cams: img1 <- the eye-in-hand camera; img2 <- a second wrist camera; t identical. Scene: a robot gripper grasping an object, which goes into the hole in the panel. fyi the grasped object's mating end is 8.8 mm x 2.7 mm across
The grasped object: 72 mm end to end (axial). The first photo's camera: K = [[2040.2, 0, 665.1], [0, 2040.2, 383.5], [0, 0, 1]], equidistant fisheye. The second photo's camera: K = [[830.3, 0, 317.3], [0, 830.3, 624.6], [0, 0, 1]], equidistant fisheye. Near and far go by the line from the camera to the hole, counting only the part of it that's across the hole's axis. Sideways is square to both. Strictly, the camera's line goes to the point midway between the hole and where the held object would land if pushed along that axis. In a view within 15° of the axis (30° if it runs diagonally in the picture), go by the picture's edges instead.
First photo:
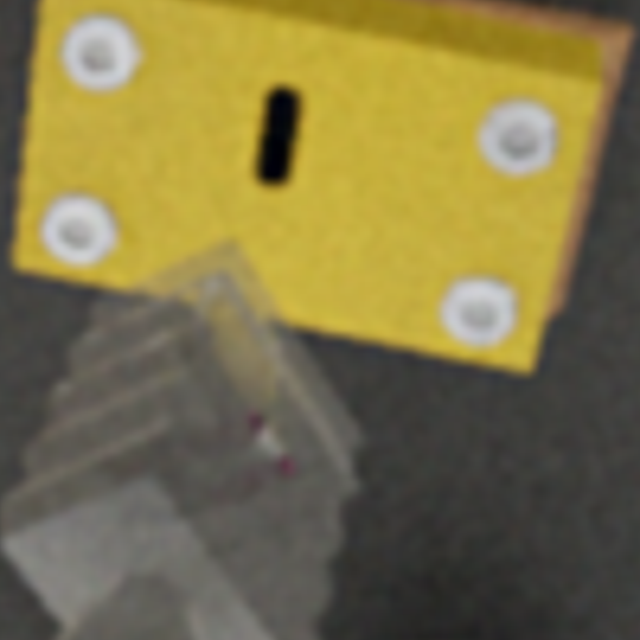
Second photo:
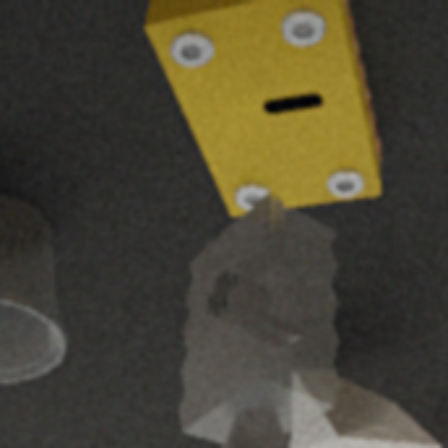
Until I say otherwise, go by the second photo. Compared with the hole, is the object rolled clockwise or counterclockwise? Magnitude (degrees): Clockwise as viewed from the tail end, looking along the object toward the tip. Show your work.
Across its tip, its midline runs from (255, 203) to (267, 208)
Matched to the hole, that would run from (259, 201) to (263, 210)
So it's rolled about 39° counterclockwise
Answer: 39° counterclockwise
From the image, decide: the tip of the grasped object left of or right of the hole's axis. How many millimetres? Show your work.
Tip at (261, 206), hole at (293, 103)
Gap along the axis ≈ 20.8 mm
Pushed straight in, it lands at (264, 115)
Its miss has a component of 28.0 px left
Scale that way ≈ 6.34 px/mm
Offset = 28.0 / 6.34 = 4.4 mm
Answer: 4.4 mm left
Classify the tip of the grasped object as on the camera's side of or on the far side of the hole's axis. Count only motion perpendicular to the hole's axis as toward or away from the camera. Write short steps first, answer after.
The second photo: tip at (261, 206), hole at (293, 103)
The first photo: tip at (246, 316), hole at (278, 137)
Let g be the gap along the axis, d the offset away from the second photo's camera, and s the offset to the right in the second photo
s ≈ -4.4 mm
In the second photo it looks 15.4 mm out along the axis: 0.65 g + 0.76 d + 0.02 s = 15.4
In the first photo it looks 2.4 mm across the axis (right is positive): 1.0 d + 0.08 s = 2.4
Solving: g = 20.6 mm, d = 2.8 mm
Answer: far side
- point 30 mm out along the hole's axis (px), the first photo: (212, 317)
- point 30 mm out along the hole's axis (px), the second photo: (292, 241)
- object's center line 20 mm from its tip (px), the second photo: (258, 314)
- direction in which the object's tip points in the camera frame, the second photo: [-0.01, -0.97, 0.24]
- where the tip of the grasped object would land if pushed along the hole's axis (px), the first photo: (287, 194)
